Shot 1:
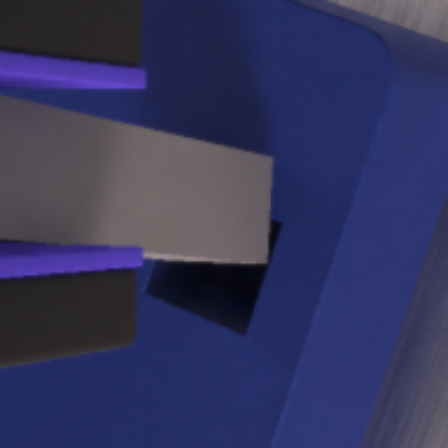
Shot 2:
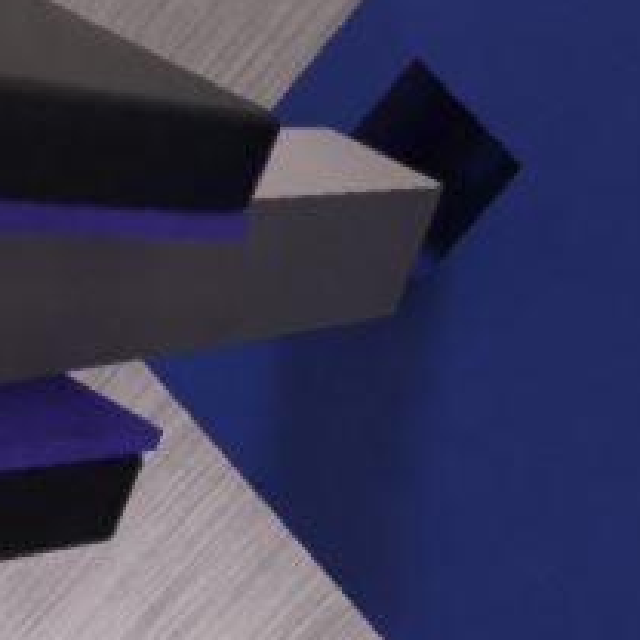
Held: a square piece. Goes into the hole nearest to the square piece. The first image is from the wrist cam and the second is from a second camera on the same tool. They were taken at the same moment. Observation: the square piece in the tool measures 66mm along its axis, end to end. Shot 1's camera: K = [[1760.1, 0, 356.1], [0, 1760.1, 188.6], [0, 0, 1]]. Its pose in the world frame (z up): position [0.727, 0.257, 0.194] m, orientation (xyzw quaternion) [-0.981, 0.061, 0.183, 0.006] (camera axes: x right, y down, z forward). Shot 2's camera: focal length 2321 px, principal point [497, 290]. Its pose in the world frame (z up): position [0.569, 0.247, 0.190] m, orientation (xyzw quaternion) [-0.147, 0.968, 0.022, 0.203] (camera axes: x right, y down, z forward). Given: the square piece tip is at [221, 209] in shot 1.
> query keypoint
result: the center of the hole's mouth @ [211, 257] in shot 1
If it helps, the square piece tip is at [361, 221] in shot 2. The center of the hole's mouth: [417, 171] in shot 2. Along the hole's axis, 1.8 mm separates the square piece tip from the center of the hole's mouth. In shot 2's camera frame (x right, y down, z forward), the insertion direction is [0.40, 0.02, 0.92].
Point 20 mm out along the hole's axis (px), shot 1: [117, 267]
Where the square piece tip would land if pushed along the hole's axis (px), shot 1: [229, 208]
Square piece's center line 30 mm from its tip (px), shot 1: [68, 185]
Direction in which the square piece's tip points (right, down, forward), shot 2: [0.42, -0.07, 0.90]
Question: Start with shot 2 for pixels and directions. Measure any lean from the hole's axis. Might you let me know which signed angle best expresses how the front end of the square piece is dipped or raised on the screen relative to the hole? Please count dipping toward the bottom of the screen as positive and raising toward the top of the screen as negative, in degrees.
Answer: -5.1°
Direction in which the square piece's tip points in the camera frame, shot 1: [0.37, 0.08, 0.92]
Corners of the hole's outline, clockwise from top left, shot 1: [179, 181], [281, 222], [244, 335], [144, 291]
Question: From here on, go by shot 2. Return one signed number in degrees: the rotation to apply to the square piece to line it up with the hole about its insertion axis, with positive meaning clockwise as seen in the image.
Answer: 18.7
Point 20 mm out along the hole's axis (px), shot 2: [293, 153]
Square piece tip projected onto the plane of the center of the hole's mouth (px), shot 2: [371, 222]
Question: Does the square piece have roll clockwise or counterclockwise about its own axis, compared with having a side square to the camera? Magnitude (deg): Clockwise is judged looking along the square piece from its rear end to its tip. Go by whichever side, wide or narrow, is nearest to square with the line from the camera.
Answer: Clockwise, 29.3°
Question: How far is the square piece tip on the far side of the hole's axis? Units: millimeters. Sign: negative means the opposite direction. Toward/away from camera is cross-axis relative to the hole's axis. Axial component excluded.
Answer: 3
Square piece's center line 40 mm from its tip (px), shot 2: [53, 249]
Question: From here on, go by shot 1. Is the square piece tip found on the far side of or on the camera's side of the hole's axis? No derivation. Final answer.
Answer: Camera's side
